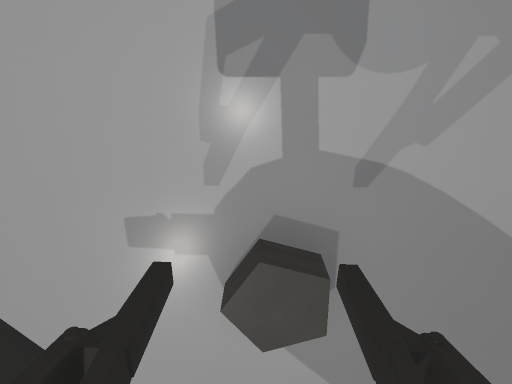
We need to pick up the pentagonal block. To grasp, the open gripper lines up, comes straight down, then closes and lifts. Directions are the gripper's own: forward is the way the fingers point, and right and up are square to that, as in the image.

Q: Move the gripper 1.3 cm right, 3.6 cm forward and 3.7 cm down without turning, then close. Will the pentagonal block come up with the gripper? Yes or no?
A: Yes

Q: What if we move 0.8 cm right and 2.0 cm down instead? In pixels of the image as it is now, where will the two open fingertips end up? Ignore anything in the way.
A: (192, 306) and (349, 308)

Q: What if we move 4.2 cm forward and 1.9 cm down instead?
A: (193, 257) and (317, 259)

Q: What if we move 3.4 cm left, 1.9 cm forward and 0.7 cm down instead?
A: (123, 262) and (267, 264)

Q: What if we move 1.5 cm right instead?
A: (202, 273) and (367, 276)

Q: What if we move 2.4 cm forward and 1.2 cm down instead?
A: (185, 265) and (324, 267)

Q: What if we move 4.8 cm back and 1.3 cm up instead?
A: (126, 333) and (382, 337)

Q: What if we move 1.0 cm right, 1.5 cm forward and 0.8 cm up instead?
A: (197, 245) and (350, 247)

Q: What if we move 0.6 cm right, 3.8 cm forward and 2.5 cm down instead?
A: (201, 268) and (326, 270)
